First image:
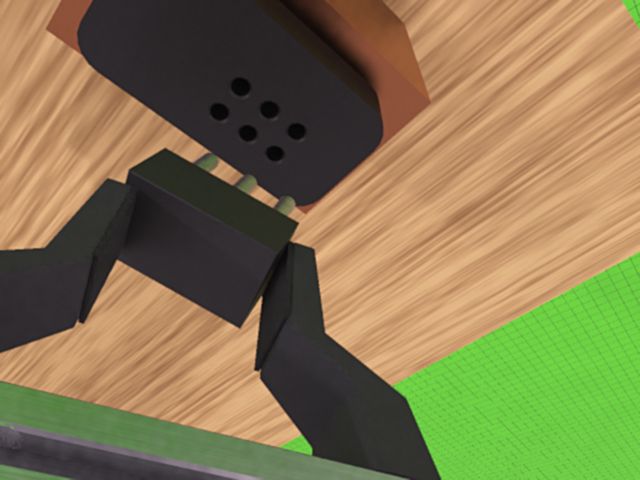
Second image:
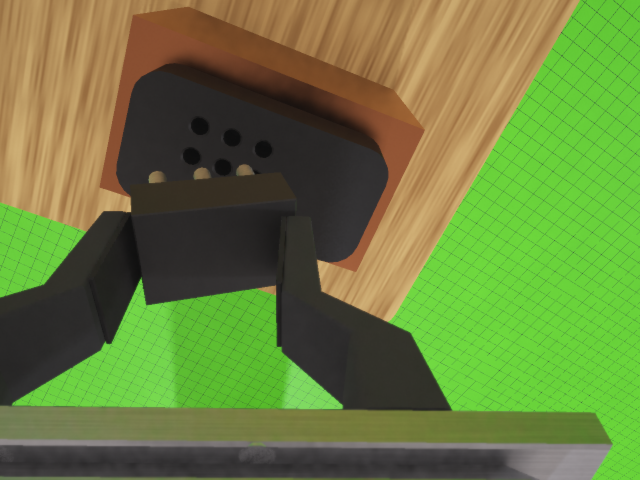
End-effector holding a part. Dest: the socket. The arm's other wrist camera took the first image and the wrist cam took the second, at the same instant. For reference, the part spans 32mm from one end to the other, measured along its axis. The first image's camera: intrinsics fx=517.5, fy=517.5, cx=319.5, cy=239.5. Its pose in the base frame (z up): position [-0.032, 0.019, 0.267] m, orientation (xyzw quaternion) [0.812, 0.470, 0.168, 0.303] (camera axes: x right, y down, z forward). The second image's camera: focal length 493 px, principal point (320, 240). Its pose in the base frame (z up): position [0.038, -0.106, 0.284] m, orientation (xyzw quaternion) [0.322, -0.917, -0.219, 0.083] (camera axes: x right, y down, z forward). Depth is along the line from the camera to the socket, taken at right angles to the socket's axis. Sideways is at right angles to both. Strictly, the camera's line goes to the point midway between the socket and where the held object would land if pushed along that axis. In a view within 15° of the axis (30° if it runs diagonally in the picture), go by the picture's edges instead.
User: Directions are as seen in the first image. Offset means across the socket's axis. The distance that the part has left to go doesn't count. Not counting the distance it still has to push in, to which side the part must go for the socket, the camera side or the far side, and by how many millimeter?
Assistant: To the camera side, 1.0 mm.
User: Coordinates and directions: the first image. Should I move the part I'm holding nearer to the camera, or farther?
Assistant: I should move it nearer.
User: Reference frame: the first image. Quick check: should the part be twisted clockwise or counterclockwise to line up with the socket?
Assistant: clockwise
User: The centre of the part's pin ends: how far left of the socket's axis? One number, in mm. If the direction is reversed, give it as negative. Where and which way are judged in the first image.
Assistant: 0.1
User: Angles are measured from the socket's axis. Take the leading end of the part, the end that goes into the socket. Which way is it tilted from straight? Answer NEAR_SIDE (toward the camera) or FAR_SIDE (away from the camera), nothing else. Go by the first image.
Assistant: FAR_SIDE
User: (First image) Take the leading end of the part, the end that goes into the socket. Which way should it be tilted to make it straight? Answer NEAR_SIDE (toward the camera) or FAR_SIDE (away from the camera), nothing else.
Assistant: NEAR_SIDE
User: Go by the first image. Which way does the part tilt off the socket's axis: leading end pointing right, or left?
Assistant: right
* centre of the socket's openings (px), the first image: (258, 123)
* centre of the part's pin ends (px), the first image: (241, 199)
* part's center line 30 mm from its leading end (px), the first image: (190, 250)
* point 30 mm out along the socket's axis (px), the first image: (247, 171)
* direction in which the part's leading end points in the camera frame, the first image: [0.26, -0.46, 0.85]
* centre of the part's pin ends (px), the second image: (203, 194)
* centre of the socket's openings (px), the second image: (226, 153)
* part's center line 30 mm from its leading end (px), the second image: (219, 249)
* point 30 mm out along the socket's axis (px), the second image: (211, 182)
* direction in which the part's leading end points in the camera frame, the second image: [-0.32, -0.52, 0.79]
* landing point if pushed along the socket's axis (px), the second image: (226, 150)
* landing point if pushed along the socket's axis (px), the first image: (257, 125)
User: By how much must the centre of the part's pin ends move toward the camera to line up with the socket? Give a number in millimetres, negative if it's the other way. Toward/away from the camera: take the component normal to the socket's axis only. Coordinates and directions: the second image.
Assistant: -0.9
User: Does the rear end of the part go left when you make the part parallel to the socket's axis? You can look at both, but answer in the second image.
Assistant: yes
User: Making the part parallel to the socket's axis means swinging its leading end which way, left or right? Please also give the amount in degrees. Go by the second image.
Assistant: right, 18.4 degrees
